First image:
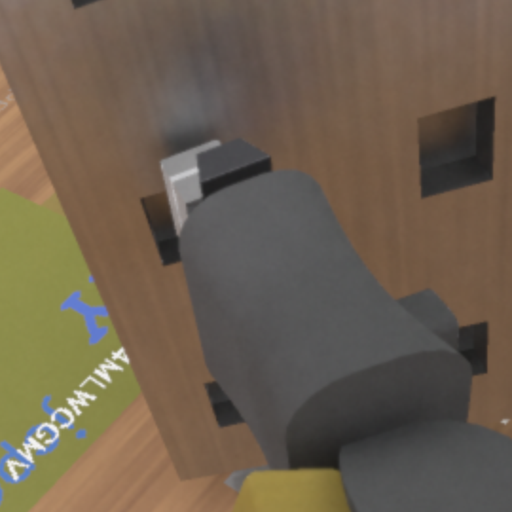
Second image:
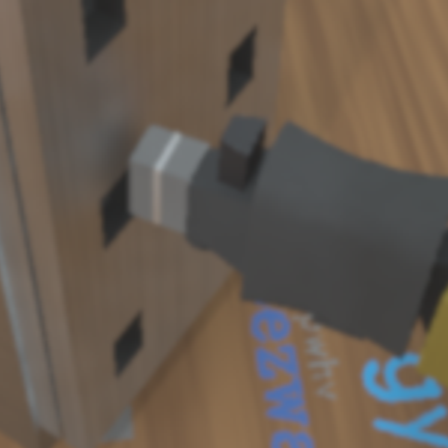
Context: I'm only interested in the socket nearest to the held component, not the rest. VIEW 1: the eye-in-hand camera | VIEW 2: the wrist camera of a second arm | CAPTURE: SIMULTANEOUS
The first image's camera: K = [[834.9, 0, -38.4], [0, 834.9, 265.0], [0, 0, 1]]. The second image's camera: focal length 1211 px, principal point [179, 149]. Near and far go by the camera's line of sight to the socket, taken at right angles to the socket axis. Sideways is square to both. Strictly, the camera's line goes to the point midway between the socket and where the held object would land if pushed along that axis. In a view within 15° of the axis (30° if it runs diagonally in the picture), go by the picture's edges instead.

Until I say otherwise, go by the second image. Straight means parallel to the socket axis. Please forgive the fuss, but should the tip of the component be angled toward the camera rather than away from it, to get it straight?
No

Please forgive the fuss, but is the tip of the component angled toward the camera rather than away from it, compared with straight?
Yes

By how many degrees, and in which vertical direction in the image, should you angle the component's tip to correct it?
9° up

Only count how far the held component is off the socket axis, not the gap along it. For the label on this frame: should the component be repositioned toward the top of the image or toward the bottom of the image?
Bottom

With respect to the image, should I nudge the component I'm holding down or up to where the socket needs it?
down

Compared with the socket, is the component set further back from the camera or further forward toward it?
Further forward

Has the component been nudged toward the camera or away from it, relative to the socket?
Toward it

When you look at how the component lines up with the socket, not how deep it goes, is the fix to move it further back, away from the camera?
Yes
